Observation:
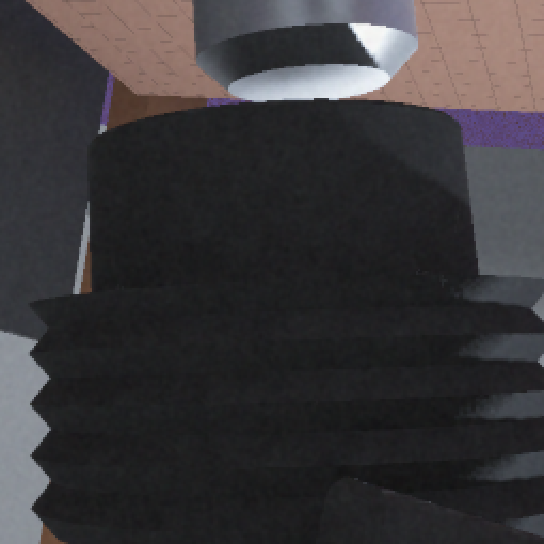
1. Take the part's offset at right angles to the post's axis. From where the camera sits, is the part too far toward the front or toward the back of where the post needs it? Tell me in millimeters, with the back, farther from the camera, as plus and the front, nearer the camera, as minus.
-4 mm

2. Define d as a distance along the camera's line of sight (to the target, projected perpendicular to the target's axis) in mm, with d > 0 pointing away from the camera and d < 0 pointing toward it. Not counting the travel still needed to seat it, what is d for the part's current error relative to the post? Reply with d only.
-4

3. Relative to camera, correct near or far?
Far

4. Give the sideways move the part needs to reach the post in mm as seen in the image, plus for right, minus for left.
+3 mm

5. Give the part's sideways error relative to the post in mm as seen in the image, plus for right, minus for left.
-3 mm
